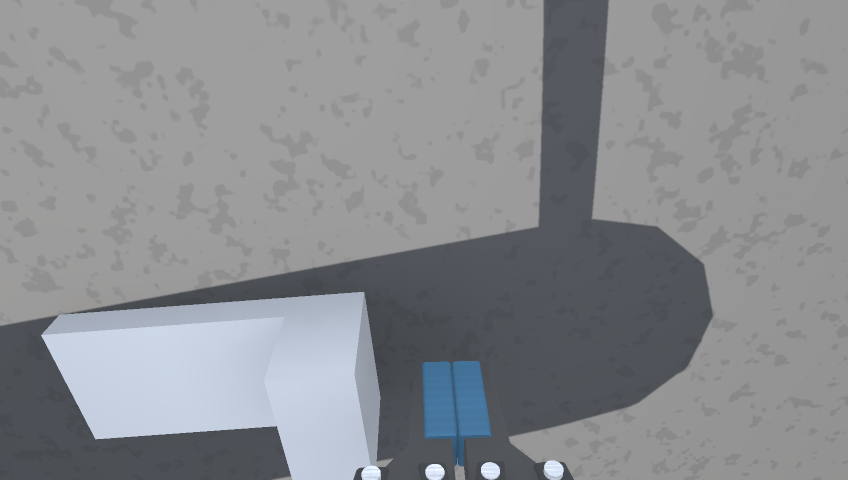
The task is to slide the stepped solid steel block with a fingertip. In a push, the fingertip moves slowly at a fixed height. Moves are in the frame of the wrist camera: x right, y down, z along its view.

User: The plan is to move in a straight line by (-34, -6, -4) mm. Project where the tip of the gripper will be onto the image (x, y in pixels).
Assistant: (338, 360)

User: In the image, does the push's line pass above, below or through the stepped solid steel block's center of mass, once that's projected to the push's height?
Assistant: Above it

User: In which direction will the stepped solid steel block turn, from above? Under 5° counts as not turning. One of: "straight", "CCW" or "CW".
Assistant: CCW

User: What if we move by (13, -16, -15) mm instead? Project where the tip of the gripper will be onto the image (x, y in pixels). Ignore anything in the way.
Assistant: (497, 333)

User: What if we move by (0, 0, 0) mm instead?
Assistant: (449, 376)

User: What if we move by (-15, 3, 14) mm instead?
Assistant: (402, 375)
